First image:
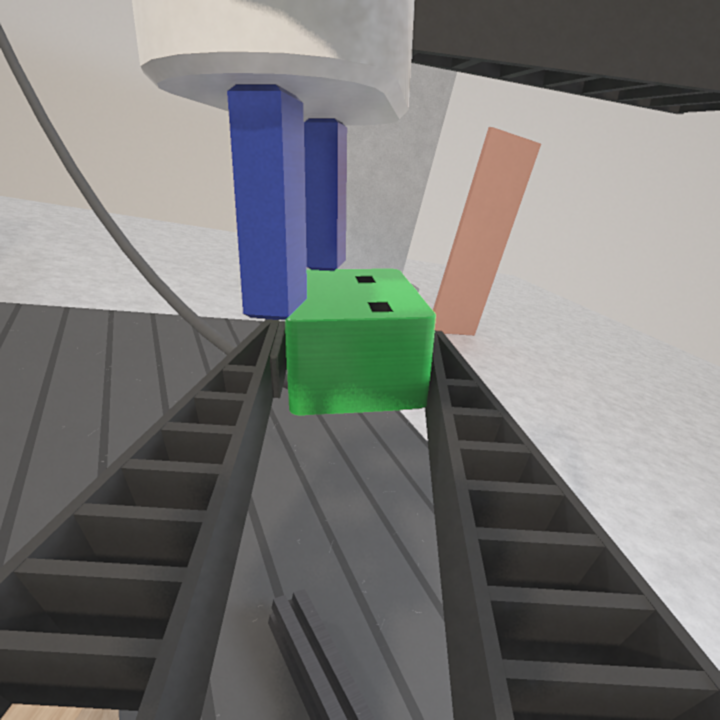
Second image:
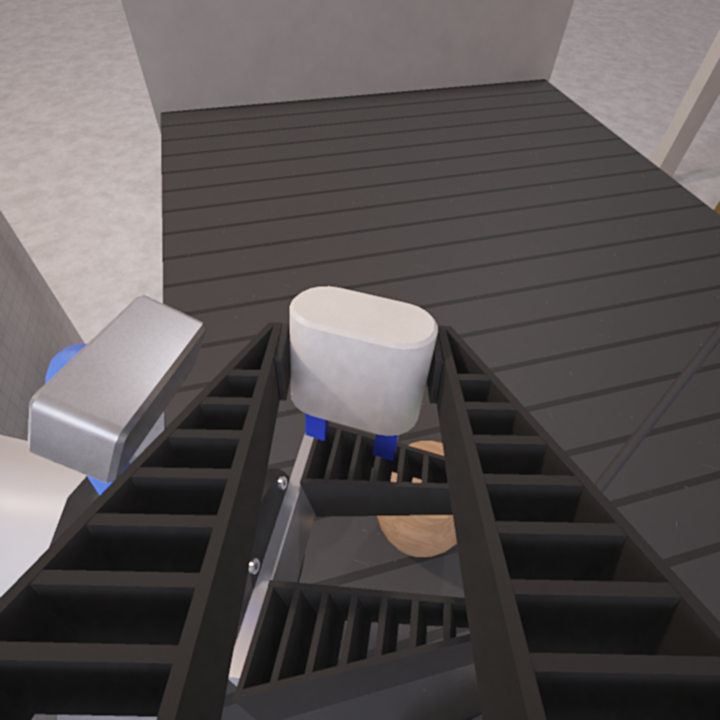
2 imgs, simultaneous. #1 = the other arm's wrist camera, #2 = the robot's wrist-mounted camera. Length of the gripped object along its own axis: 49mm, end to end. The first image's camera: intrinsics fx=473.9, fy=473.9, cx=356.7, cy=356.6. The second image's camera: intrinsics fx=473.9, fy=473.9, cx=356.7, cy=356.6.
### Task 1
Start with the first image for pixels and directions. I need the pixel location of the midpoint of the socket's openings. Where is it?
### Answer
[372, 292]
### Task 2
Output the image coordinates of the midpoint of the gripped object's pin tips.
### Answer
[306, 284]
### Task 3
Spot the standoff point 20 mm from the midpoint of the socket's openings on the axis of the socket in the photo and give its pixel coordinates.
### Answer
[375, 207]
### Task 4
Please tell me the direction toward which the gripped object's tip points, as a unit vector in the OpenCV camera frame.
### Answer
[-0.02, 0.93, 0.36]
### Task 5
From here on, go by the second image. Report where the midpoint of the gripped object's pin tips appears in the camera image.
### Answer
[350, 444]
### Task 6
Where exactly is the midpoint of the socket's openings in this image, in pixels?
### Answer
[542, 535]
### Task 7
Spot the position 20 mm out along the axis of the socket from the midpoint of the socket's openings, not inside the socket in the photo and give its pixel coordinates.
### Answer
[560, 496]
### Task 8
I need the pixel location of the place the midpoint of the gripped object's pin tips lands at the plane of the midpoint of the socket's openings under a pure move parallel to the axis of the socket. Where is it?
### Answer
[350, 483]
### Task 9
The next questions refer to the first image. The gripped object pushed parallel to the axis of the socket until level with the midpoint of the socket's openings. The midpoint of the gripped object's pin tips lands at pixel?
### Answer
[309, 434]
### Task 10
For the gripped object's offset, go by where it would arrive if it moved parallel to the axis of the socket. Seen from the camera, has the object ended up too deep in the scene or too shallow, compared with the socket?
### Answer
Too shallow
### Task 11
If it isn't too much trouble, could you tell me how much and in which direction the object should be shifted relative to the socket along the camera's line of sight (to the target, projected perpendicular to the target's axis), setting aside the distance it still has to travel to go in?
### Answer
61.2 mm away from the camera
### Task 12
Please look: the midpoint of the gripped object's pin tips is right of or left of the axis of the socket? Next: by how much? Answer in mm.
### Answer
left, 10.0 mm
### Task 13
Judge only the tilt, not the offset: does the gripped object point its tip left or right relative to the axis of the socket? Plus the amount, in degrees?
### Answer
0°
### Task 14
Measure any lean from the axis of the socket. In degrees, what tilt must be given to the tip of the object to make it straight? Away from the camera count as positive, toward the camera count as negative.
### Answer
+4°
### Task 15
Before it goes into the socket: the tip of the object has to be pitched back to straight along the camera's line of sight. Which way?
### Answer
Away from the lens
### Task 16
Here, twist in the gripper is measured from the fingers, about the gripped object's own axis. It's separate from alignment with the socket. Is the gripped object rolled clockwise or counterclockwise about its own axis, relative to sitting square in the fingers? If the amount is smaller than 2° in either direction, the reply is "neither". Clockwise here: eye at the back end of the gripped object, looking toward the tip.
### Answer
clockwise
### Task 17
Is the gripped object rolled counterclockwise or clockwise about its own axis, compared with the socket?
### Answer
clockwise
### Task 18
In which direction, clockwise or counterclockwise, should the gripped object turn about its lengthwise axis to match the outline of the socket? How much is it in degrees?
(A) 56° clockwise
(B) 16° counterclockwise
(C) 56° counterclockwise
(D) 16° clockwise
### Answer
B
